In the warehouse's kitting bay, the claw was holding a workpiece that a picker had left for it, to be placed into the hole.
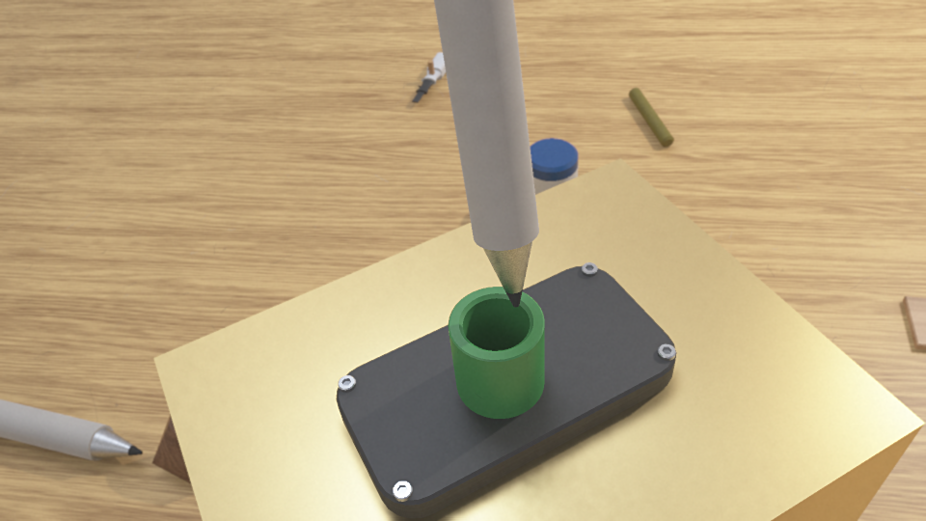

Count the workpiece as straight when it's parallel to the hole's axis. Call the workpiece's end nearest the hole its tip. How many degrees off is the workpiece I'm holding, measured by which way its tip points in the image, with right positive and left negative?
4°

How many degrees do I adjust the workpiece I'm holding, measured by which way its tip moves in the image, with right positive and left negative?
-4°

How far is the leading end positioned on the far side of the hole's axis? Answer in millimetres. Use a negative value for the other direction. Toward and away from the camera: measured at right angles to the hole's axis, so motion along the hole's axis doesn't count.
+3.4

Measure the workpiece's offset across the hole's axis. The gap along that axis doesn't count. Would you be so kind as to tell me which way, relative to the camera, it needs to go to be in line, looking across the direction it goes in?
Toward the camera

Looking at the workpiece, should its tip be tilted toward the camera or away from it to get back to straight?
away

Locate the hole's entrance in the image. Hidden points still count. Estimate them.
(496, 321)

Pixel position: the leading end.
(516, 305)

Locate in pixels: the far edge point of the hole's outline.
(494, 296)

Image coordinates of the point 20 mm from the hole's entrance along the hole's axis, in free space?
(492, 272)

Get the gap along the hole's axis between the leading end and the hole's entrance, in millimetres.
2.5 mm

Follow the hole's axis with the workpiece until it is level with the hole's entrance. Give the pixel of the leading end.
(516, 311)

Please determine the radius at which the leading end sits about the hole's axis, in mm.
6.7 mm
